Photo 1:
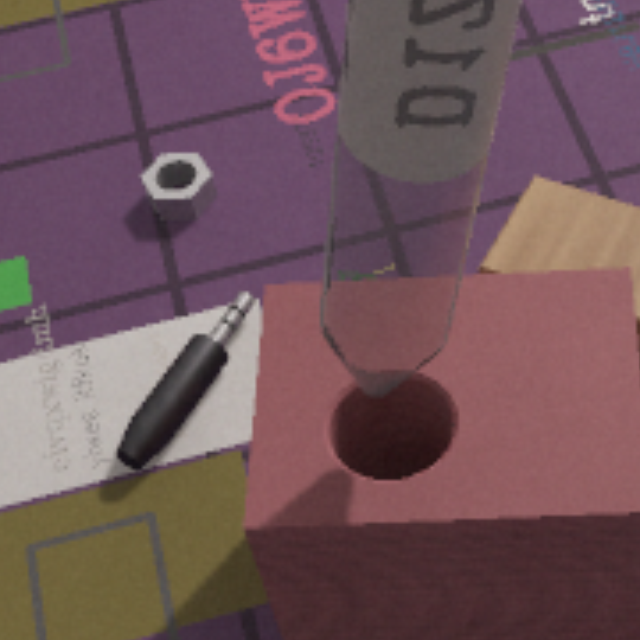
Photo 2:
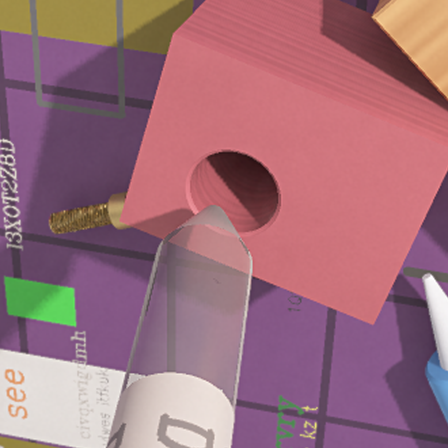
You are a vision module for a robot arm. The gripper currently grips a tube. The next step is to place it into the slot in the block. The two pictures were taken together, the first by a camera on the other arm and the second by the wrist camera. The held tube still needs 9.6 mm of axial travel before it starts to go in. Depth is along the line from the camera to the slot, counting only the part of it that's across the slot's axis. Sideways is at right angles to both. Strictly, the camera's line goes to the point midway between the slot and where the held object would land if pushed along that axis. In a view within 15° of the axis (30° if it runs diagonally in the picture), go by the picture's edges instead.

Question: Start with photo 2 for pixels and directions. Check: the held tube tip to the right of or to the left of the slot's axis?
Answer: Left
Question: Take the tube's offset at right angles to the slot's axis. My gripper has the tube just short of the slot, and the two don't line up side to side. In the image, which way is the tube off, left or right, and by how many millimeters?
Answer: Left, 1.2 mm
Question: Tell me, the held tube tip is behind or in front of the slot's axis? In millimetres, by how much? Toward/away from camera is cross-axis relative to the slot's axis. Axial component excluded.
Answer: 0.0 mm
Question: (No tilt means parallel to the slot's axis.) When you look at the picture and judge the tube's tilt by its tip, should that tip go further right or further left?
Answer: The tip should go further right.
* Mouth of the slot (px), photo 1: [391, 424]
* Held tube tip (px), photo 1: [375, 384]
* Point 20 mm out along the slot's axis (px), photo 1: [375, 339]
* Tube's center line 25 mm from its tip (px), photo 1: [392, 274]
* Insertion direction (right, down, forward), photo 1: [0.06, 0.59, 0.81]
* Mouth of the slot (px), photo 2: [232, 194]
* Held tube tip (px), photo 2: [213, 214]
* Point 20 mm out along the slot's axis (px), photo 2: [203, 245]
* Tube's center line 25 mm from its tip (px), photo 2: [197, 298]
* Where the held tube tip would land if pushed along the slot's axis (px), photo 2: [227, 191]
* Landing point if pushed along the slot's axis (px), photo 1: [382, 423]
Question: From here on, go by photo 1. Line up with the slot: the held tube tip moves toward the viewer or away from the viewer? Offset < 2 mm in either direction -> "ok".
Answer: ok
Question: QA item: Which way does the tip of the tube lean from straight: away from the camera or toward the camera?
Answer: The tip leans 4° away from the camera.
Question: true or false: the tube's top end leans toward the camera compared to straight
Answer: true
